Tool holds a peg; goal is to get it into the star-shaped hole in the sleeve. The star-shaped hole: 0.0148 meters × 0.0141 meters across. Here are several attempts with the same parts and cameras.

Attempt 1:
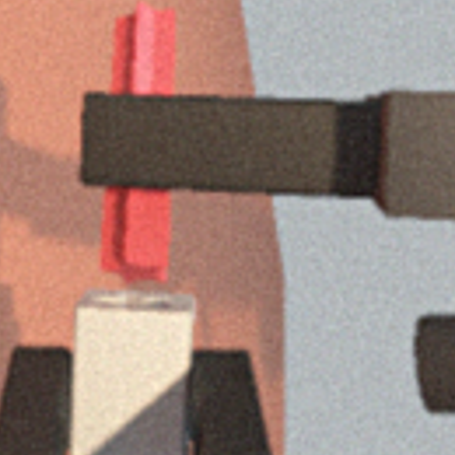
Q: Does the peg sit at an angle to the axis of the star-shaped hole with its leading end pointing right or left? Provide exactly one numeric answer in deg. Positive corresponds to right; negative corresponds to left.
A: -0.6
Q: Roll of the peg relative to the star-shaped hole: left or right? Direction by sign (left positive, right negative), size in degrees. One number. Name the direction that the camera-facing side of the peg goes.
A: -5.2
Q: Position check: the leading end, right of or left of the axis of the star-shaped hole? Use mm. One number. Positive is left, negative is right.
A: 0.1
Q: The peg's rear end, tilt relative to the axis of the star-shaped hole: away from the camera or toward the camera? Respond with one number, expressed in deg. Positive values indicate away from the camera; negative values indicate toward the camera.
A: 30.2
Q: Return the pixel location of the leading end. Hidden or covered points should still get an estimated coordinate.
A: (136, 272)

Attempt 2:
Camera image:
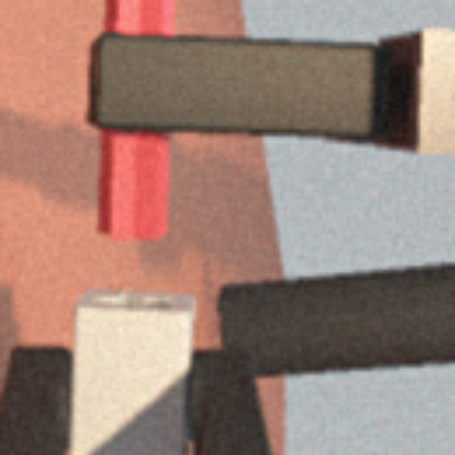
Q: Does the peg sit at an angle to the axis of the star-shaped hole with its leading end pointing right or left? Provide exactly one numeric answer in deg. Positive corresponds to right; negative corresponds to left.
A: 0.0
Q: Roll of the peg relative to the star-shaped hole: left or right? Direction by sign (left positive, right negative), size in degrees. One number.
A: 10.4
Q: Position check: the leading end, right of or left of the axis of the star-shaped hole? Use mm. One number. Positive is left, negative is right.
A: 1.1
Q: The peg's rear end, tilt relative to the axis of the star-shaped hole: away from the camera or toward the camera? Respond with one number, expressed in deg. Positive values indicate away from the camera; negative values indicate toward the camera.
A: 0.0
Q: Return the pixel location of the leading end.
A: (131, 236)
